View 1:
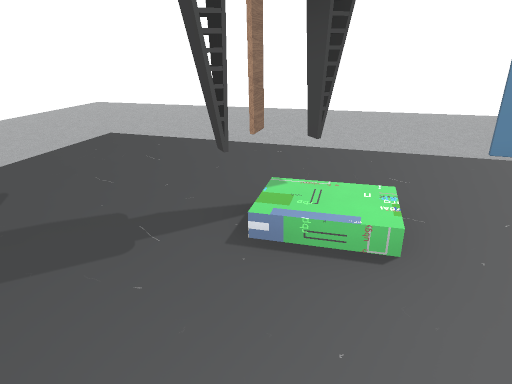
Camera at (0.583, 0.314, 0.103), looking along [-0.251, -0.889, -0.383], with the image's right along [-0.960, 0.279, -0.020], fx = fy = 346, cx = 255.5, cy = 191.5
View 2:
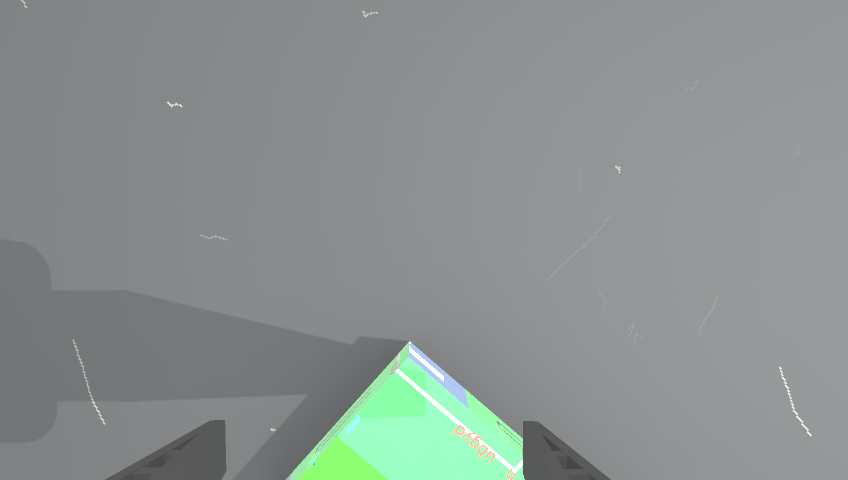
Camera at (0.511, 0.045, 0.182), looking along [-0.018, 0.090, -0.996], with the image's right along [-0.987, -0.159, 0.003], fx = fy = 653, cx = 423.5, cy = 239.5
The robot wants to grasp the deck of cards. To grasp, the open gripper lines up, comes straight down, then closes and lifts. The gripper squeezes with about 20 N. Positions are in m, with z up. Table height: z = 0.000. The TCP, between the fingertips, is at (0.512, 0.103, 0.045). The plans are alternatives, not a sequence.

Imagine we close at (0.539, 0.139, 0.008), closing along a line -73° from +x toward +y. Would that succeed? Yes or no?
No

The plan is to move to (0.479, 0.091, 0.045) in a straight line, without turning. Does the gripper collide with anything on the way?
No
